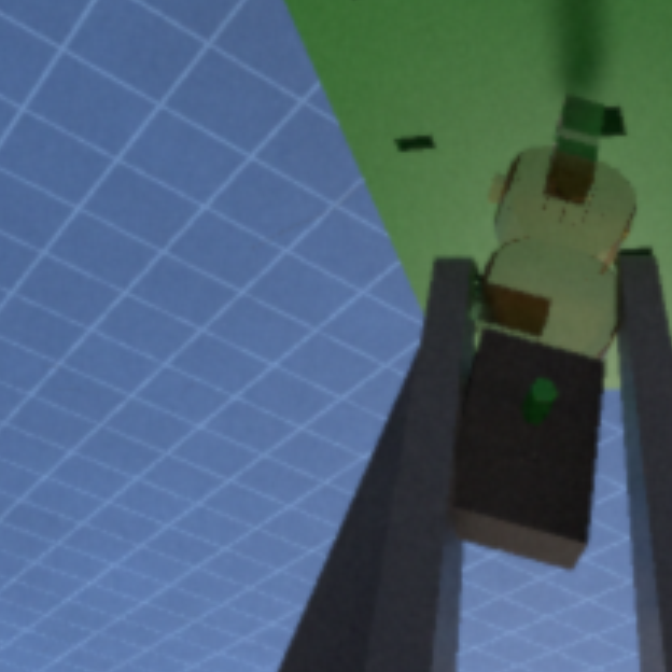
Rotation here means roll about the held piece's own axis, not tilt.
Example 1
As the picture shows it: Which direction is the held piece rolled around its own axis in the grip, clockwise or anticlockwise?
Clockwise
